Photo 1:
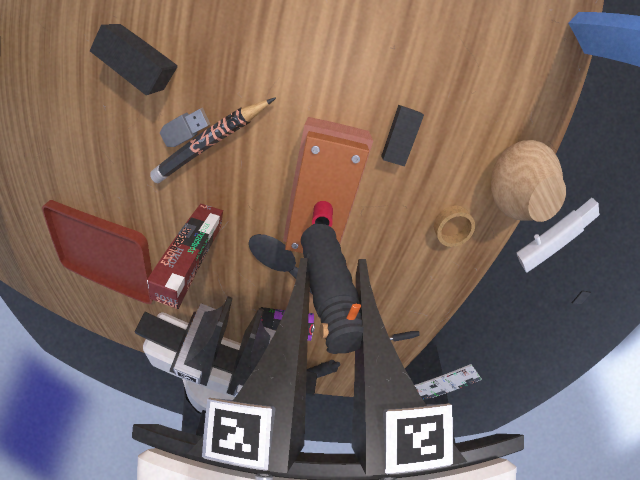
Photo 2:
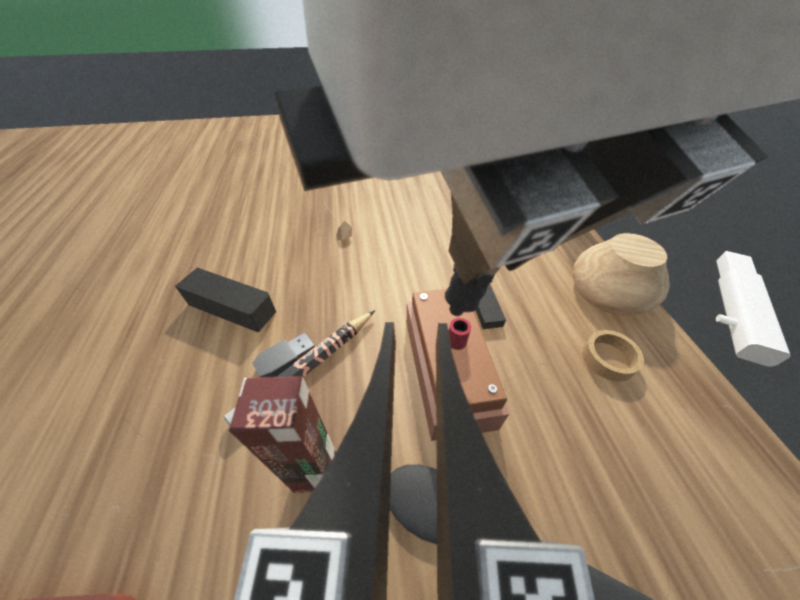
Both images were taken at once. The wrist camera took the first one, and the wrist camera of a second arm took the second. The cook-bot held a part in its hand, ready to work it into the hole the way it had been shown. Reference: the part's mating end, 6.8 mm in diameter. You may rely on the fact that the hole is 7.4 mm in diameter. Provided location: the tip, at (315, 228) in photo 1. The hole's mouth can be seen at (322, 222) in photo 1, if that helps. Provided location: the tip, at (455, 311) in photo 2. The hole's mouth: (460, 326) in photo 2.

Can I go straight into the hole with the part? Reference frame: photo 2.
No. Swing the part's back end 10.2° left and 7.8° to the near side, pivoting on its tip. Move the part 3.7 mm right. Then slide it straight in.
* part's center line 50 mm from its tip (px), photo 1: (339, 313)
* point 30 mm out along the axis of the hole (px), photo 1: (319, 262)
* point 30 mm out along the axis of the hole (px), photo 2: (470, 282)
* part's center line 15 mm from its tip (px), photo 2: (466, 288)
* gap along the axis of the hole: 9.1 mm
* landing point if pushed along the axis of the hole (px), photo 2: (453, 323)
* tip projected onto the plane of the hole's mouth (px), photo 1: (316, 218)
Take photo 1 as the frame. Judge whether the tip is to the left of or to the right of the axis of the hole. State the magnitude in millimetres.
left, 2.9 mm
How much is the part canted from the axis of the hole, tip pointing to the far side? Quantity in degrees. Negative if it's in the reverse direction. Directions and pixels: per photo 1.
+1.0
